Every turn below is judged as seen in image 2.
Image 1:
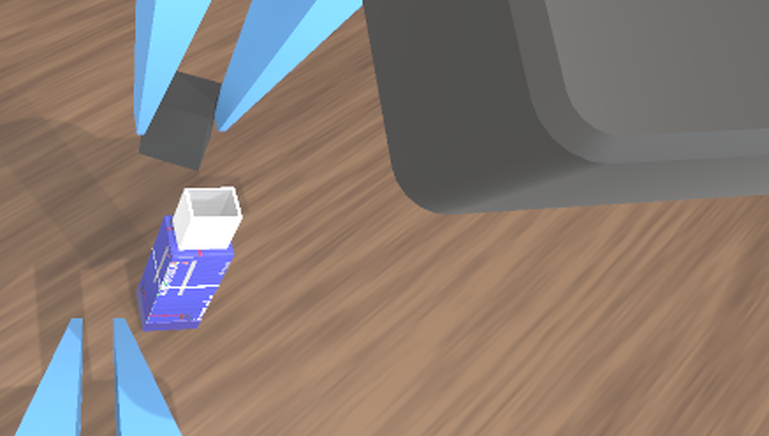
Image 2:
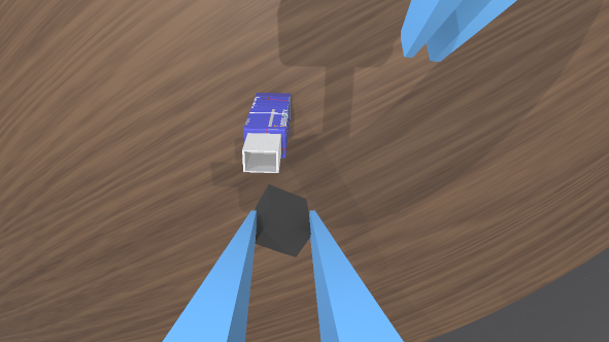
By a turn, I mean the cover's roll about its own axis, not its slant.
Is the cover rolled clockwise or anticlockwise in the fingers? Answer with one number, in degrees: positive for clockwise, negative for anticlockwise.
27
